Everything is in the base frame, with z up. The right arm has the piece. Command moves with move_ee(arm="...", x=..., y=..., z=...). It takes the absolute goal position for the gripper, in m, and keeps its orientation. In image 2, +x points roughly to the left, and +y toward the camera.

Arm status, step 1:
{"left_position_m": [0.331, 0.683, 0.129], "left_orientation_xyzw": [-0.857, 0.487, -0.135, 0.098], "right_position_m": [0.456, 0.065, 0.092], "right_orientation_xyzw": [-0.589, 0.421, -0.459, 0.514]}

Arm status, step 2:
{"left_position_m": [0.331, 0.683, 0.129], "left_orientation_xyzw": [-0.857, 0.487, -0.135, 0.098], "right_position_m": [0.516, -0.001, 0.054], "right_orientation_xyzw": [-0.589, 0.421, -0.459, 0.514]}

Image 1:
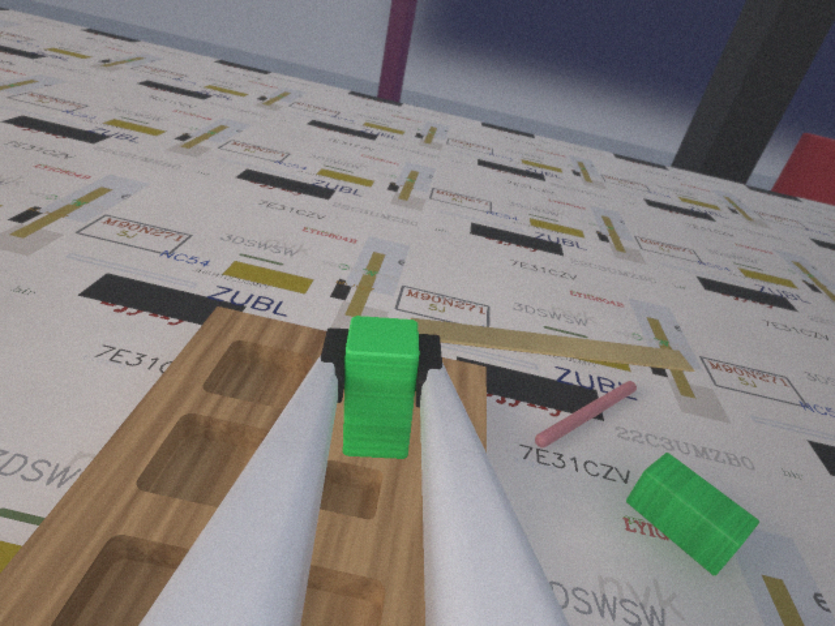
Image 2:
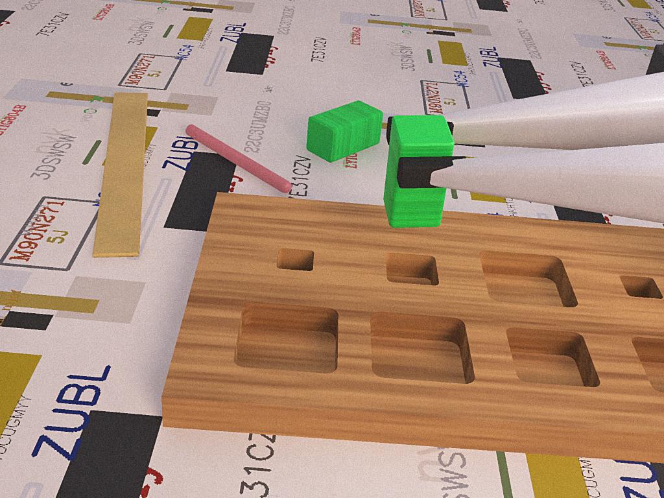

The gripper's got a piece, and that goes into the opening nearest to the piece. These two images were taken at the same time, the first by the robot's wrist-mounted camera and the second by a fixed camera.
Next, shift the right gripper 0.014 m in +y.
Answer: move_ee(arm="right", x=0.516, y=0.013, z=0.054)
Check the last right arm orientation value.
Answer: [-0.589, 0.421, -0.459, 0.514]
